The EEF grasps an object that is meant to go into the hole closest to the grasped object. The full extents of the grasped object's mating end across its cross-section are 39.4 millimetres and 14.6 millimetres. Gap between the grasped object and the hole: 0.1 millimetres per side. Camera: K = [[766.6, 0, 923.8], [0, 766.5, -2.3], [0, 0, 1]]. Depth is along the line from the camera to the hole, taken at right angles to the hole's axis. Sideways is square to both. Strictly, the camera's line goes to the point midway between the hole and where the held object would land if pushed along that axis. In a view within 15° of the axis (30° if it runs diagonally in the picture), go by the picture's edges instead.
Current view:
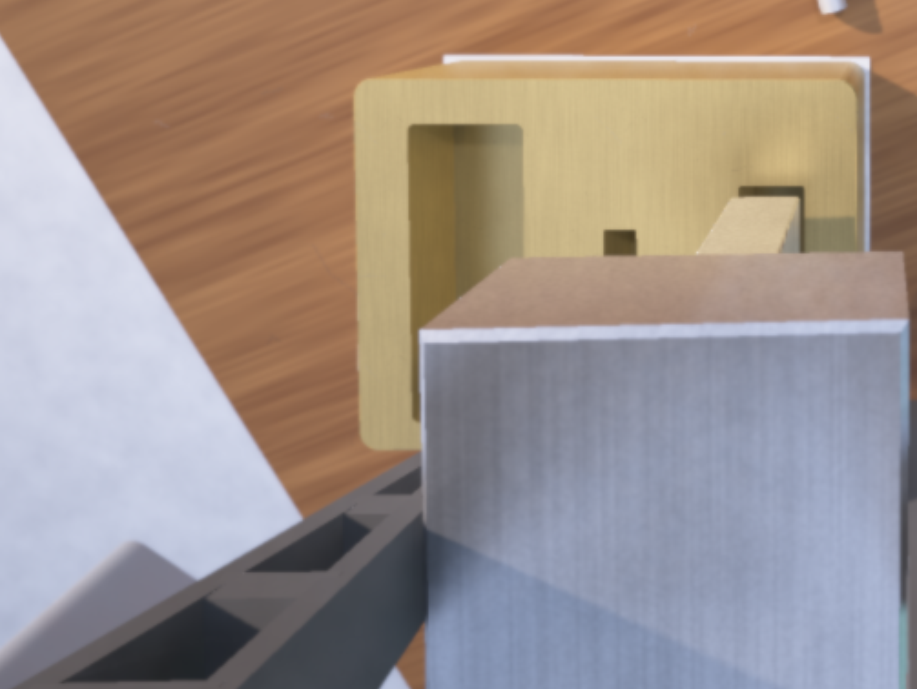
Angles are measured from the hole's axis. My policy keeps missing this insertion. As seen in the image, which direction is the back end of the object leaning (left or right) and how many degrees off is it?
Right, 2 degrees
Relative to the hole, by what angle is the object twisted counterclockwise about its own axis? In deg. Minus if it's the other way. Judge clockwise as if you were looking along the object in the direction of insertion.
0
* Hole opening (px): (771, 272)
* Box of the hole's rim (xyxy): [738, 185, 804, 359]
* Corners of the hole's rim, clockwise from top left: (738, 185), (804, 185), (804, 359), (738, 359)
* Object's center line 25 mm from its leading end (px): (745, 344)
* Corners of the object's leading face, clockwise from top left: (730, 197), (799, 196), (799, 376), (730, 378)
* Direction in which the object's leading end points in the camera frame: [-0.06, -0.04, 1.00]
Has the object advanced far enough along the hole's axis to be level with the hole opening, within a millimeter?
No
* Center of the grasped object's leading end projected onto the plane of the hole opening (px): (771, 272)
